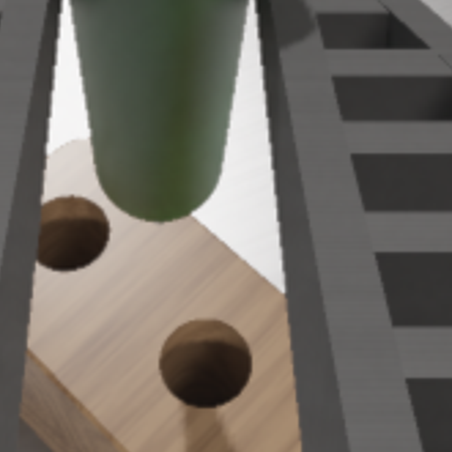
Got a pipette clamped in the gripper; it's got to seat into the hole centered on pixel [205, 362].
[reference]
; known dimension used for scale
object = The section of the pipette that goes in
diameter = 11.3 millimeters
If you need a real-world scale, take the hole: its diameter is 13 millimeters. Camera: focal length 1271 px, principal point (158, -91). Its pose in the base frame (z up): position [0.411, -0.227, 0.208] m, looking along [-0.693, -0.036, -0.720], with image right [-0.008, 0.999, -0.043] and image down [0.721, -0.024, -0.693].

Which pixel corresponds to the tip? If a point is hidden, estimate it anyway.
(158, 217)
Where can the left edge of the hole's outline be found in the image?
(159, 365)
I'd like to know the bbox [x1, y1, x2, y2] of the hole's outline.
[159, 318, 252, 408]
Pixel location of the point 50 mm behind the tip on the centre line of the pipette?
(158, 94)
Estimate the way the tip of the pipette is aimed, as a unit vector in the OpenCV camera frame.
[0.00, 0.46, 0.89]
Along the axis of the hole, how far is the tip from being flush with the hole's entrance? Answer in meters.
0.0175 m
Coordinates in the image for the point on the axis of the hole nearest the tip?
(203, 303)
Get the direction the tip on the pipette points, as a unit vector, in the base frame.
[-0.28, -0.04, -0.96]
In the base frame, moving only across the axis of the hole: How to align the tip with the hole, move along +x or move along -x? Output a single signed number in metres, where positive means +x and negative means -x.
0.0126
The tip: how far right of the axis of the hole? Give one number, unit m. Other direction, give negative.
-0.0052
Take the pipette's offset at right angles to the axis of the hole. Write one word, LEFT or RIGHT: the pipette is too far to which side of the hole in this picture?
LEFT
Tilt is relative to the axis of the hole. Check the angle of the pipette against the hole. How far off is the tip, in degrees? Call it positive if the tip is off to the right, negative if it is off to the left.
-2°
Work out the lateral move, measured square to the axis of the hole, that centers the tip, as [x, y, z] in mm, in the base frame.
[12.6, 5.9, 0.0]
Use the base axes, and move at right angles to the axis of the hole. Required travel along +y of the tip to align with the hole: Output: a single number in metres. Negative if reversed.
0.0059
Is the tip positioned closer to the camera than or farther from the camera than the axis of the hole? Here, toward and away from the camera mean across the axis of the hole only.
Farther
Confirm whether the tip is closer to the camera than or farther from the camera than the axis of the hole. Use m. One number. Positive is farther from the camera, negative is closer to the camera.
0.0129
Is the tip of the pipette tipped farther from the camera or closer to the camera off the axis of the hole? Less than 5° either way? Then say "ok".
Farther
